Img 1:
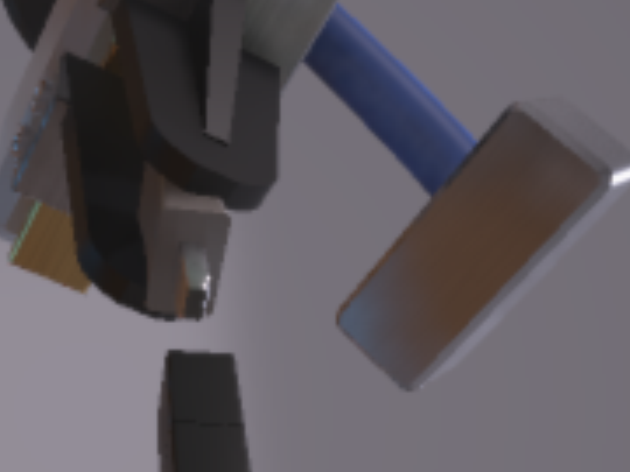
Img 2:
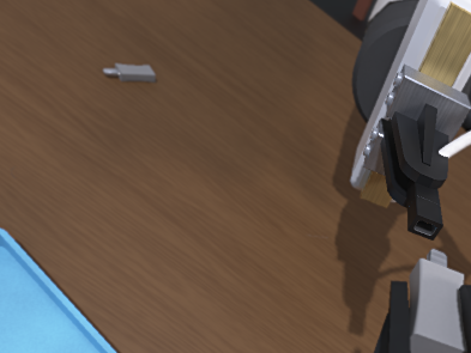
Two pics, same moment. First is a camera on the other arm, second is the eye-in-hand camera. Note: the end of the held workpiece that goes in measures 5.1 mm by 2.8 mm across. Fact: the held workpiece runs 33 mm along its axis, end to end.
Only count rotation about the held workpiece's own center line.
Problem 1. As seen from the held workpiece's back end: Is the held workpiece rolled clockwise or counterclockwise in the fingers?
clockwise
